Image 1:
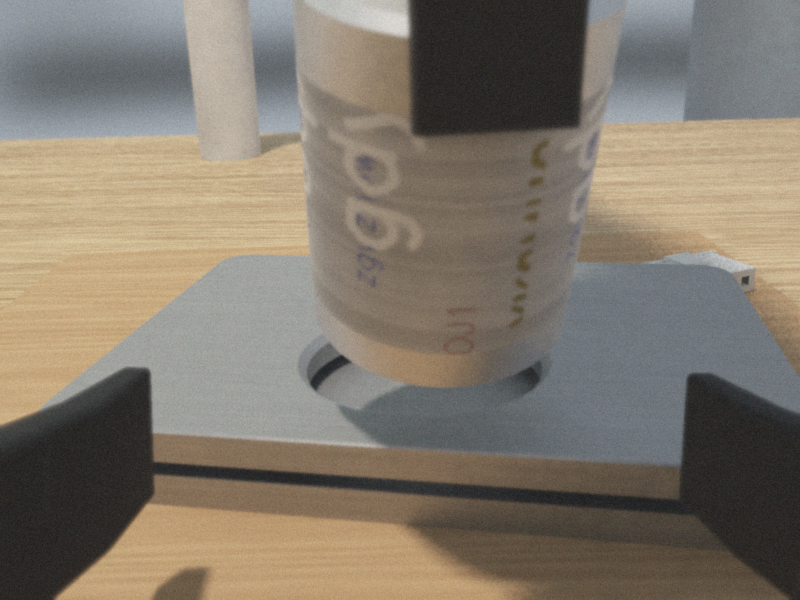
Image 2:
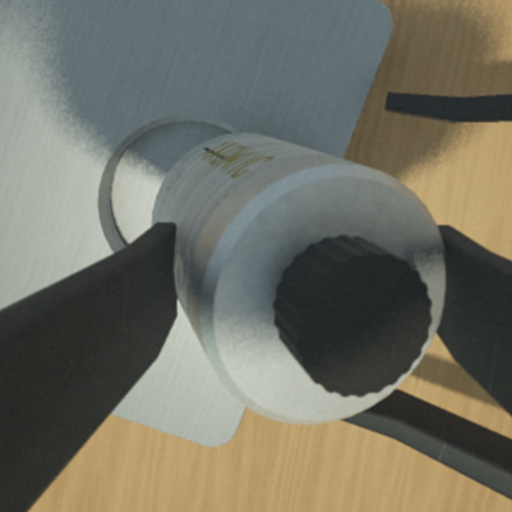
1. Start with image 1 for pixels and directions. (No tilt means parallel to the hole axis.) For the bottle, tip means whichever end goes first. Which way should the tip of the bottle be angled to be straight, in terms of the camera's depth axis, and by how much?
Toward the camera, 19°

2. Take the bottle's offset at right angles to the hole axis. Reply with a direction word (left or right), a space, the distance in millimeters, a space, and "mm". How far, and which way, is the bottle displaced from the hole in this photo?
right 3.5 mm

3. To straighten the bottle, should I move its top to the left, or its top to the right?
Top to the left

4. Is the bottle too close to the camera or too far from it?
Too close

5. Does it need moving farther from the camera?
Yes.

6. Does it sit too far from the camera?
No.
